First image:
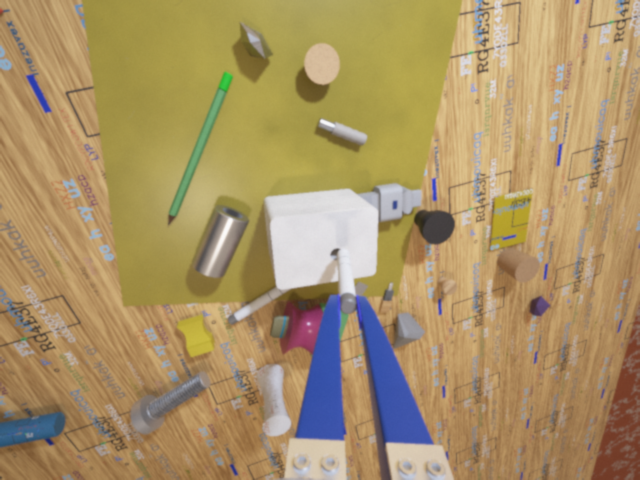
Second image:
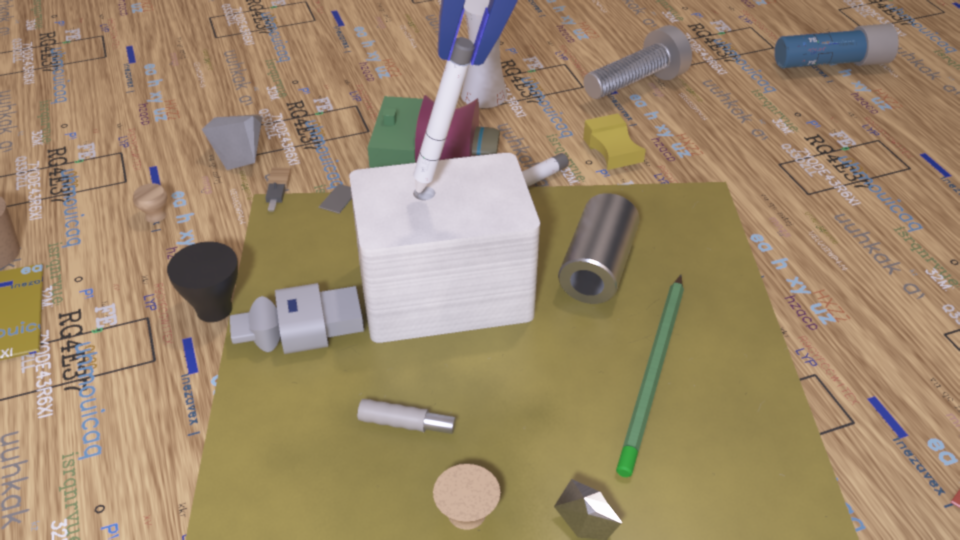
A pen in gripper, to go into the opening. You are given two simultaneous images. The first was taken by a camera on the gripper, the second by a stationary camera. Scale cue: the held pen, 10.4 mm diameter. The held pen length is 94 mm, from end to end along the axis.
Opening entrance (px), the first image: [336, 254]
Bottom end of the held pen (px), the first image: [342, 249]
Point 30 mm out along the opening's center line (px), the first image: [347, 269]
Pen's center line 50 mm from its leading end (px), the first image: [345, 274]
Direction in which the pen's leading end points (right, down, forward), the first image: [0.03, -0.34, 0.94]
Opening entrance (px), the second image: [424, 193]
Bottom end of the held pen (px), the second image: [417, 195]
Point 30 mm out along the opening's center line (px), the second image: [422, 147]
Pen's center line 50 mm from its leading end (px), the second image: [440, 119]
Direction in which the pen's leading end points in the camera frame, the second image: [-0.27, 0.69, 0.67]
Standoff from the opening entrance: 4.4 mm
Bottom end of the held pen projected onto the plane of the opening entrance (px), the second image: [417, 201]
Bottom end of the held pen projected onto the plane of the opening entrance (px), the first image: [341, 247]
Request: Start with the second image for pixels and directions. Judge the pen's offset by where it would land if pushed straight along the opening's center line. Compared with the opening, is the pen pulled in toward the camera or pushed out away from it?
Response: Pulled in
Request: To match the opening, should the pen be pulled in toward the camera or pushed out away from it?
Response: Pushed out
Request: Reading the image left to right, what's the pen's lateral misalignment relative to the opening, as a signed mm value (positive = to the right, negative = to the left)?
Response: -3.6 mm
